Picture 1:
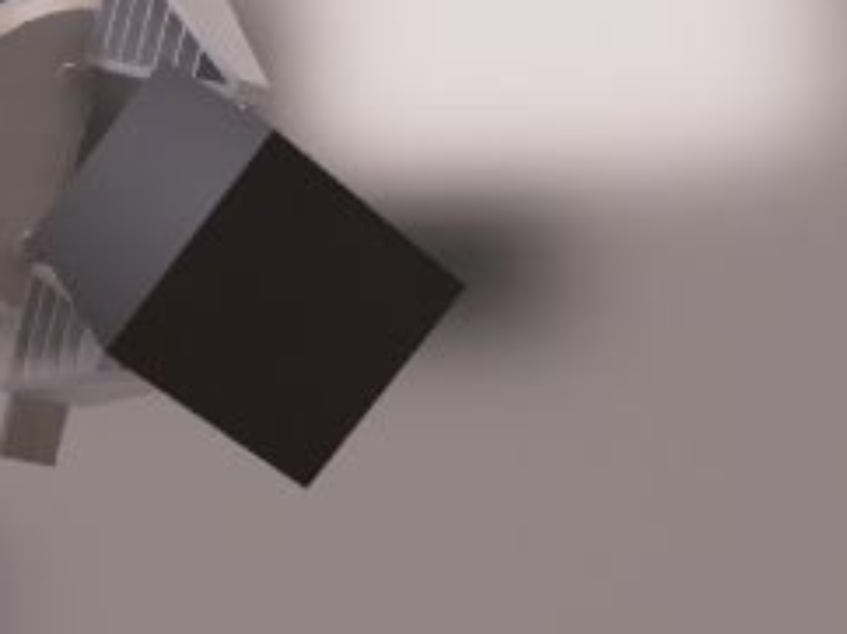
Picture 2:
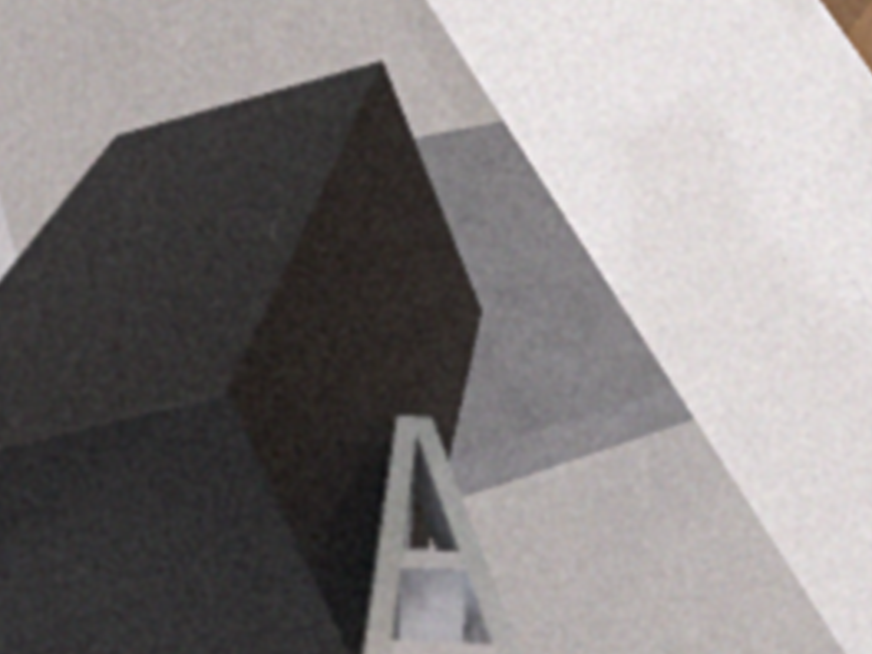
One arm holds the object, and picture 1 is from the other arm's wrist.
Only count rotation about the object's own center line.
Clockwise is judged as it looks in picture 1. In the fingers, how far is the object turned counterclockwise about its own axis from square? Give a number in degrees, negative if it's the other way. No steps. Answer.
-21
